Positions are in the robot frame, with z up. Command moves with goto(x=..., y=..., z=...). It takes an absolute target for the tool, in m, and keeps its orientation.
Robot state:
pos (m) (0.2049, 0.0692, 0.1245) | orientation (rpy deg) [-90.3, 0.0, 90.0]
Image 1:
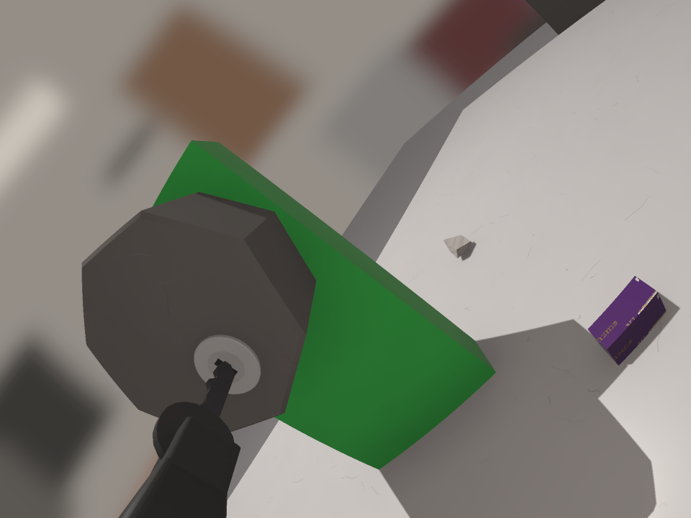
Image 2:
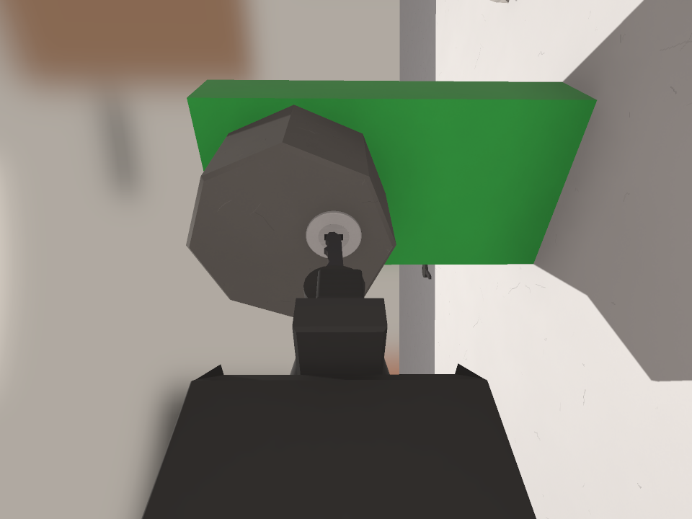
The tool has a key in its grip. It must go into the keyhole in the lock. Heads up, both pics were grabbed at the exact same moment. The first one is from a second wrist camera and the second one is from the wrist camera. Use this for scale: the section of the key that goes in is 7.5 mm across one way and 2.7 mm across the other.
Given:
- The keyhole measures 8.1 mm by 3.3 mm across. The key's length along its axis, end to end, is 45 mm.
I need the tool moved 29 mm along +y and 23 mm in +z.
goto(x=0.2049, y=0.0982, z=0.1475)
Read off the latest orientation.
[-90.3, 0.0, 90.0]
